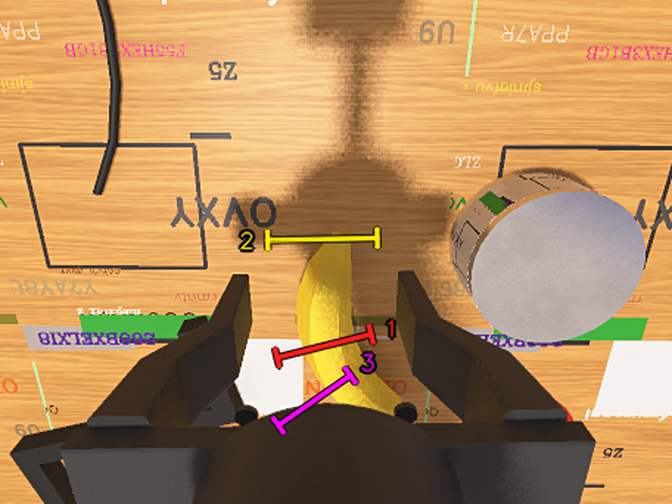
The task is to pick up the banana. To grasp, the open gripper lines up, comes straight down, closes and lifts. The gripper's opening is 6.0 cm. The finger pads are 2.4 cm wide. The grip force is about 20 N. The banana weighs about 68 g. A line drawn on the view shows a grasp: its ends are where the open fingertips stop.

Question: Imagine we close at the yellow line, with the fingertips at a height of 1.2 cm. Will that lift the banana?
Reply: No.
